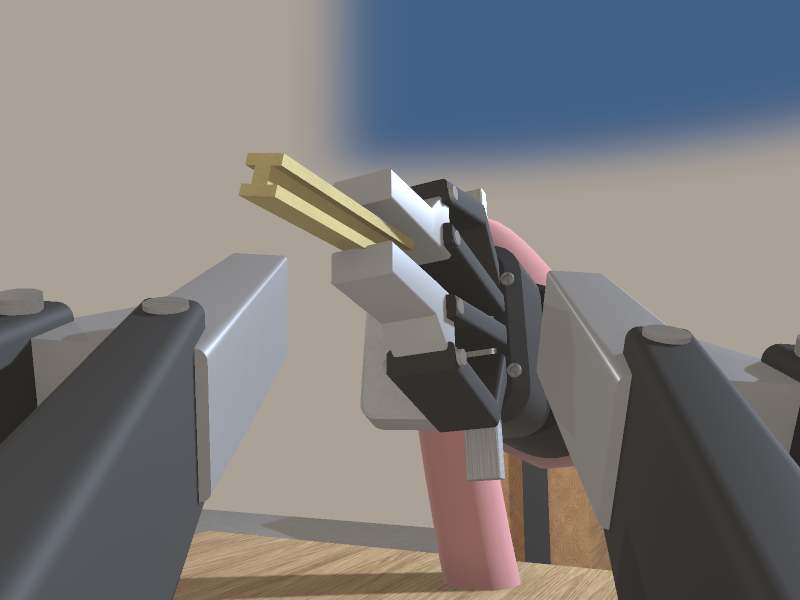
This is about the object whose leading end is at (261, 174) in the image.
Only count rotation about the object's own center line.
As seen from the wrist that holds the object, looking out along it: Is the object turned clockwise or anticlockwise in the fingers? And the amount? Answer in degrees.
Anticlockwise, 15°
